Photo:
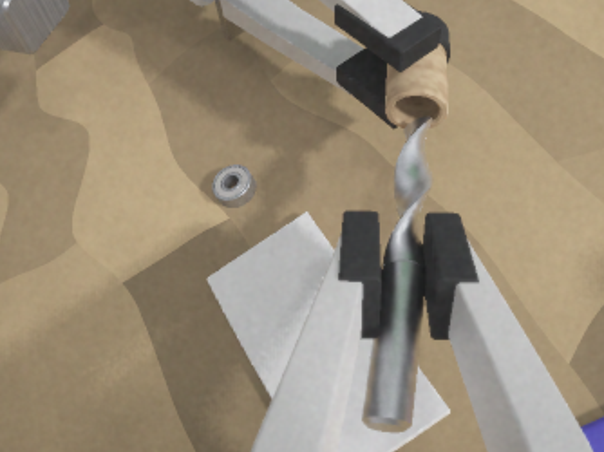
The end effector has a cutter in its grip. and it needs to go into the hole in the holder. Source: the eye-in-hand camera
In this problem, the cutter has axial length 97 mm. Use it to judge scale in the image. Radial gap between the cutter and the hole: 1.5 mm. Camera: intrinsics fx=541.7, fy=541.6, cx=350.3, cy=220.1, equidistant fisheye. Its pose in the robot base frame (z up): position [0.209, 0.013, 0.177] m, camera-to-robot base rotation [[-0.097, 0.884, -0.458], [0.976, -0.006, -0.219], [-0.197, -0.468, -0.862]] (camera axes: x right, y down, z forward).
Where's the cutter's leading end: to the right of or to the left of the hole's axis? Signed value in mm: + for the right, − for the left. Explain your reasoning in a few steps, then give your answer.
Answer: Leading end at (418, 125), hole at (416, 112)
Gap along the axis ≈ 2.1 mm
Pushed straight in, it lands at (418, 120)
Its miss has a component of 1.7 px to the right
Scale that way ≈ 3.08 px/mm
Offset = 1.7 / 3.08 = 0.6 mm
Answer: 0.6
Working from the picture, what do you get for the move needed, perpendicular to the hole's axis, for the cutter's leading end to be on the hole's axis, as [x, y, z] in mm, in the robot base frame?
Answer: [0.1, -0.1, 4.3]
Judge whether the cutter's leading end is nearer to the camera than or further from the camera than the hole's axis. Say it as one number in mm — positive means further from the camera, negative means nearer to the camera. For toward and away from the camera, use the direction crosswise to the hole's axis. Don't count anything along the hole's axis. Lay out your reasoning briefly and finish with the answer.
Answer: Leading end at (418, 125), hole at (416, 112)
Gap along the axis ≈ 2.1 mm
Pushed straight in, it lands at (418, 120)
Its miss has a component of 8.1 px further from the camera
Scale that way ≈ 1.89 px/mm
Offset = 8.1 / 1.89 = 4.3 mm
Answer: 4.3
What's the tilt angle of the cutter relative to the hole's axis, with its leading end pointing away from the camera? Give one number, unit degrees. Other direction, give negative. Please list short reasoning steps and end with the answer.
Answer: Leading end at (418, 125)
50 mm back along its center line: (405, 258)
If it were straight, that would be at (415, 269)
The difference has a component of 8.9 px nearer to the camera
At about 1.39 px/mm, that's 8.9 / 1.39 = 6.4 mm
Its rear end leans asin(6.4 / 50) = 7° that way, so its leading end points further from the camera
Answer: 7
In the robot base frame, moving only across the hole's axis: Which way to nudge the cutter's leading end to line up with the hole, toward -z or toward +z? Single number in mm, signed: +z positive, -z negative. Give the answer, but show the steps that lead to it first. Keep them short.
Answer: Move to the right ≈ -0.6 mm, along [-0.02, 0.99, -0.10]
Move further from the camera ≈ -4.3 mm, along [-0.01, -0.10, -0.99]
z: -0.6 × -0.1 + -4.3 × -0.99 = 4.3 mm
Answer: 4.3
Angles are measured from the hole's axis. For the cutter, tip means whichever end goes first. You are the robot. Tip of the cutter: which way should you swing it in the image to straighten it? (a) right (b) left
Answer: b
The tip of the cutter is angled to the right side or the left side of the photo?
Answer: It is angled to the right side.
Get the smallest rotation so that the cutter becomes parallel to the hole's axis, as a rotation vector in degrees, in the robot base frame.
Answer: [0, 8, 2]
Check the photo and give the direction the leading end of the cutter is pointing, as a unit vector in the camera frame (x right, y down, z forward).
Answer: [0.14, -0.82, 0.55]
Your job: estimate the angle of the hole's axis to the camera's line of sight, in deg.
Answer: 51
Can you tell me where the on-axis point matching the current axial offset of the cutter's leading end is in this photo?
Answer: (416, 117)
